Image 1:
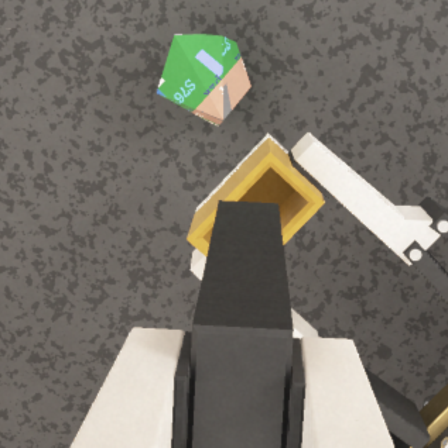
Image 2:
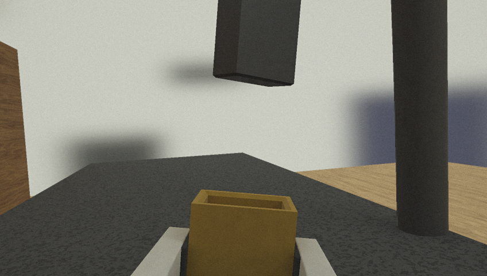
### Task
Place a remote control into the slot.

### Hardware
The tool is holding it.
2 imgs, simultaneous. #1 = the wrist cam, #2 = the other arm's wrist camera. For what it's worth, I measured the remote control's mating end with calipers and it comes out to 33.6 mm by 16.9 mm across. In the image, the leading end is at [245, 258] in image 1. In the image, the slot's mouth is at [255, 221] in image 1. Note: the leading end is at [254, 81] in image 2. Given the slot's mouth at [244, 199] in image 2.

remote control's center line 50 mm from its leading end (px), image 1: [242, 325]
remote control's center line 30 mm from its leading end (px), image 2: [259, 13]
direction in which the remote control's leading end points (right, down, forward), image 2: [-0.08, 1.00, 0.06]
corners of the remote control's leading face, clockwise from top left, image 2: [215, 77], [236, 75], [290, 85], [268, 86]
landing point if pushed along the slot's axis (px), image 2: [245, 197]
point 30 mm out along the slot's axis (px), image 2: [250, 132]
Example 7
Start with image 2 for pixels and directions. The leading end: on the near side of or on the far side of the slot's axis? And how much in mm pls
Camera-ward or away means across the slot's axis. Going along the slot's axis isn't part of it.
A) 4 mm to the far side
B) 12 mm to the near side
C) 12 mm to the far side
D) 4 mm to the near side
A
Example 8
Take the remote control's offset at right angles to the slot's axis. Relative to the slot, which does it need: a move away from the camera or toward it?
toward
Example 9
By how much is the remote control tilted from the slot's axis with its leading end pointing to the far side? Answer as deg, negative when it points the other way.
0
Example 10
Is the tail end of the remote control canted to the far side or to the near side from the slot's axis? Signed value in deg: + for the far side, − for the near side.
0
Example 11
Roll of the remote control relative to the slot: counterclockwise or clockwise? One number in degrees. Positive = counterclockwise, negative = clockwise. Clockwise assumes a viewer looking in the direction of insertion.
+40
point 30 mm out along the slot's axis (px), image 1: [255, 245]
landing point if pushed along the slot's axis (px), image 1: [247, 213]
